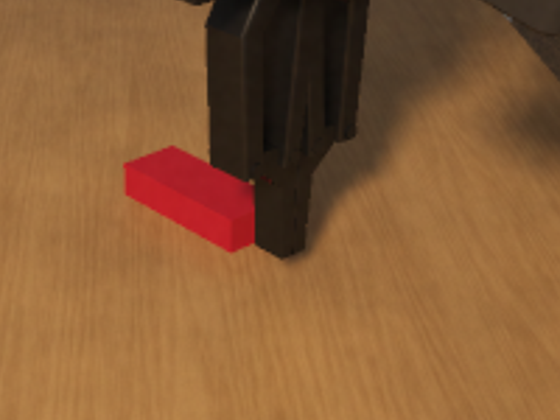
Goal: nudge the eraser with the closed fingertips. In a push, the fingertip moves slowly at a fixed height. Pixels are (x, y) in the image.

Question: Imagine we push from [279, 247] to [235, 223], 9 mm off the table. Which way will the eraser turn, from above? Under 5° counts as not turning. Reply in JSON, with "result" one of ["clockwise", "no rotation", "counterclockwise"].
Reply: {"result": "no rotation"}
